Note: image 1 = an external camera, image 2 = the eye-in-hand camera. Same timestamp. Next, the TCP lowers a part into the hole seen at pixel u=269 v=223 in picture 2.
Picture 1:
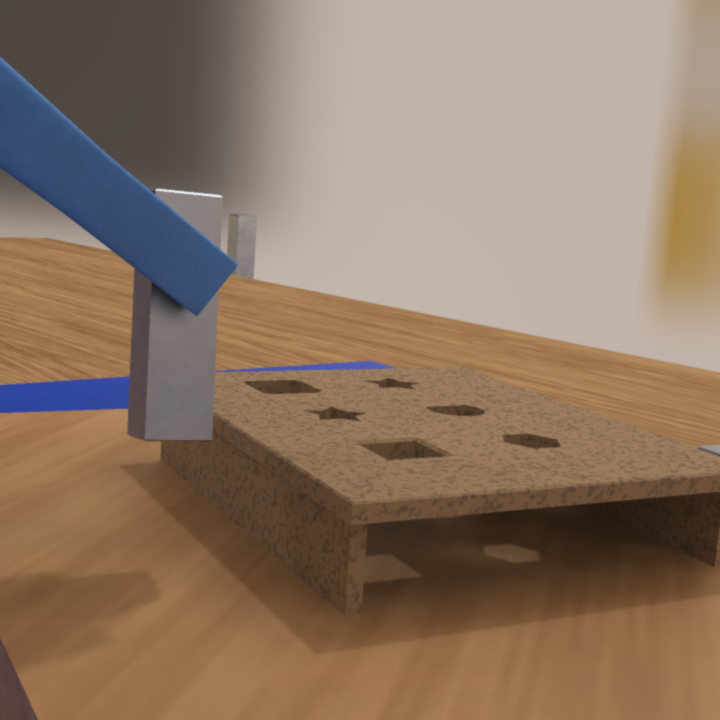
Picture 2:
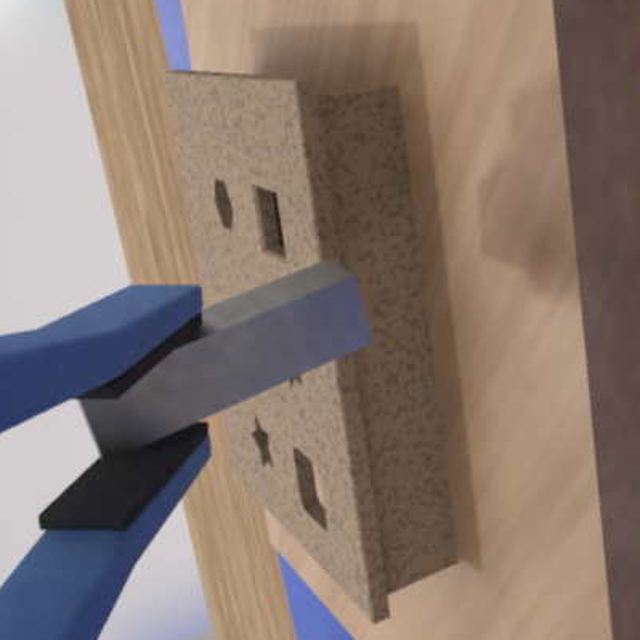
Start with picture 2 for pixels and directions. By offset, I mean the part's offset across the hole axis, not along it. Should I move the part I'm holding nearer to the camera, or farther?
I should move it farther.
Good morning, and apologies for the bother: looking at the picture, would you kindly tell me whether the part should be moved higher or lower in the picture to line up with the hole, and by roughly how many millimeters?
Higher, by 16.9 mm
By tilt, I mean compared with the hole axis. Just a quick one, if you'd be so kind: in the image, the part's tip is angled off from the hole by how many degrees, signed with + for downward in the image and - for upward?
-8°
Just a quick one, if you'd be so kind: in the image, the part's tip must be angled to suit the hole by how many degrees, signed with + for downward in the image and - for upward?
+8°
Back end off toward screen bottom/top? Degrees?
Toward screen bottom, 8°
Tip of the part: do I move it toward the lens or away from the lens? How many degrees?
Away from the lens, 5°
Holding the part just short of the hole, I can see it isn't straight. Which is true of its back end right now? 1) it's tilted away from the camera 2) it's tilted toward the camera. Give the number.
1
